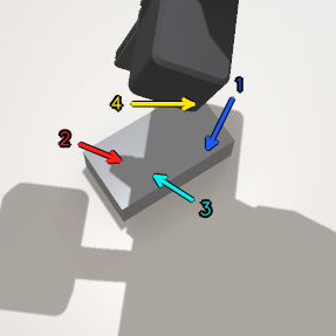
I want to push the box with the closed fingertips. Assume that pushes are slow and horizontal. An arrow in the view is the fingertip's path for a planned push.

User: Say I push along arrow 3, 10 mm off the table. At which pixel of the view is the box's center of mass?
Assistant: (159, 153)

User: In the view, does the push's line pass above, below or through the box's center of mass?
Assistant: Below it

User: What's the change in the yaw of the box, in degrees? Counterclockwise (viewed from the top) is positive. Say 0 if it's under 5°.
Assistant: -20
